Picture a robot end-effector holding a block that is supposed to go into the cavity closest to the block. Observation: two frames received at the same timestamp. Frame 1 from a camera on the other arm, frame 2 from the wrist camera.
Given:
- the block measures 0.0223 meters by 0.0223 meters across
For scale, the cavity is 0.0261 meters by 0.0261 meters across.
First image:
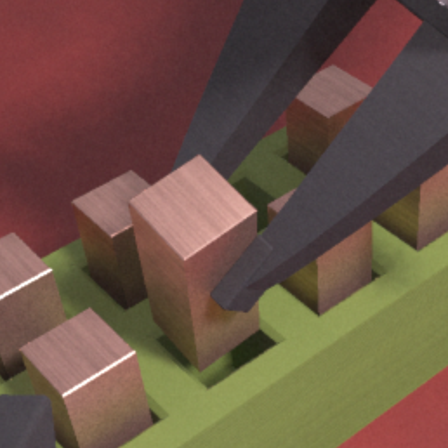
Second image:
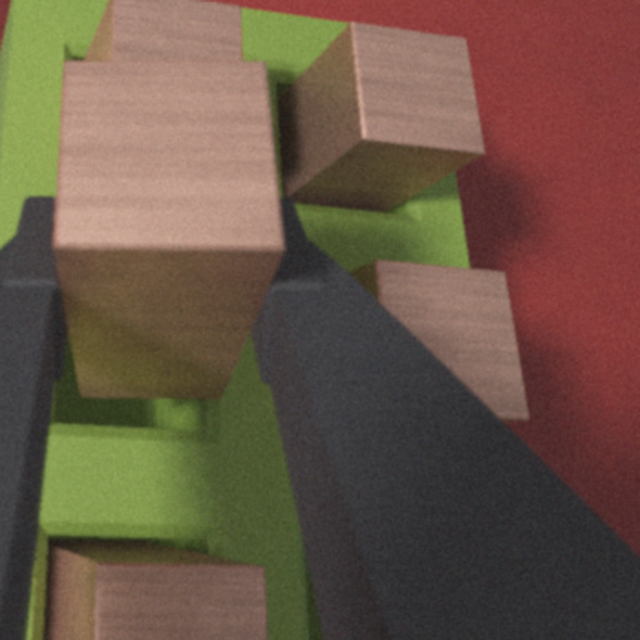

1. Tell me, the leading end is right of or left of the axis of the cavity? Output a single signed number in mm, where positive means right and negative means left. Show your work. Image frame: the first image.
Leading end at (206, 325), cavity at (215, 336)
Gap along the axis ≈ 5.4 mm
Pushed straight in, it lands at (208, 337)
Its miss has a component of 7.1 px left
Scale that way ≈ 3.35 px/mm
Offset = 7.1 / 3.35 = 2.1 mm
Answer: -2.1
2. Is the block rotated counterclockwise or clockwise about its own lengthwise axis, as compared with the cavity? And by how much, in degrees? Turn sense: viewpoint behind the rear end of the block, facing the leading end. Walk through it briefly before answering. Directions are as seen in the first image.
Across its leading end, its midline runs from (176, 347) to (235, 304)
Matched to the cavity, that would run from (176, 347) to (235, 304)
So it's rolled about 0°
Answer: 0 degrees
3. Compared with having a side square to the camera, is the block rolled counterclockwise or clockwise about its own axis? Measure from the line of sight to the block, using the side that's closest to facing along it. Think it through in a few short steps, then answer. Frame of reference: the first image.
Across its leading end, its midline runs from (176, 347) to (235, 304)
Square to the camera, that would run from (168, 329) to (243, 320)
So it's rolled about 32° counterclockwise
Answer: Counterclockwise
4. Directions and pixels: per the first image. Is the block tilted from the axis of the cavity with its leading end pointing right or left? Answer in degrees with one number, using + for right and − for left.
-1
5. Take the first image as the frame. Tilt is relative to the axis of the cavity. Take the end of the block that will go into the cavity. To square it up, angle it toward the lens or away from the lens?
Toward the lens
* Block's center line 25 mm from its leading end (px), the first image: (201, 282)
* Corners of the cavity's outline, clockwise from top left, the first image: (154, 335), (223, 293), (276, 338), (206, 384)
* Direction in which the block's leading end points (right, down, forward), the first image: [-0.01, 0.48, 0.88]
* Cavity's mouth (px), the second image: (135, 345)
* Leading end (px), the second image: (150, 330)
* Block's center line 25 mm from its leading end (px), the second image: (154, 275)
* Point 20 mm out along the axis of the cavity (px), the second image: (168, 324)
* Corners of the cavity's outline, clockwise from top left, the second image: (63, 264), (206, 276), (209, 430), (55, 422)
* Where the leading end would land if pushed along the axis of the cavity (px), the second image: (141, 335)
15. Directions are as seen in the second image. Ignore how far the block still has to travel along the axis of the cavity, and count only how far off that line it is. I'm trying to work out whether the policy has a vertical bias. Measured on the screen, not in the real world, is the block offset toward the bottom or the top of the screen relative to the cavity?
Top
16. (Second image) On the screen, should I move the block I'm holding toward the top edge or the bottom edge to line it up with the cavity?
bottom
